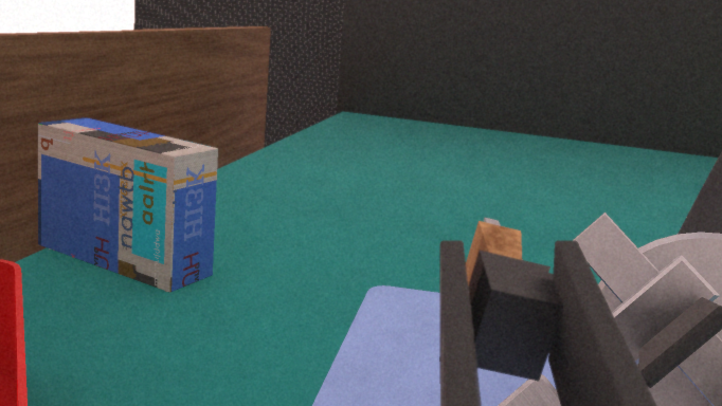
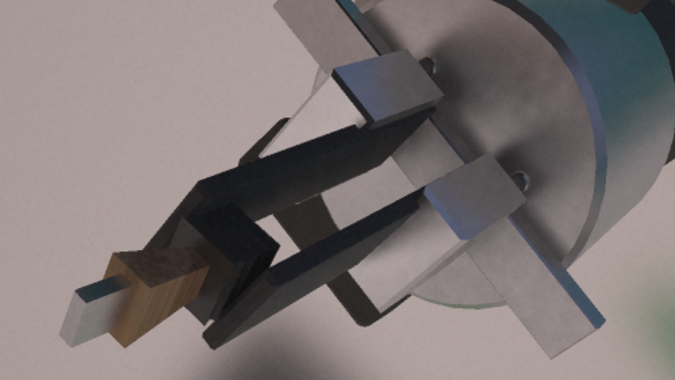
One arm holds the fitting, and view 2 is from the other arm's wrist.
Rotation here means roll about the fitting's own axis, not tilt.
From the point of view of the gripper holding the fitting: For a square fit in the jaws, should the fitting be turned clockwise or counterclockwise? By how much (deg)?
counterclockwise, 15 degrees

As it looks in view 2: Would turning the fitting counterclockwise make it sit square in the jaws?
no

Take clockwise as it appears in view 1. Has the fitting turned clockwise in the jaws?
yes
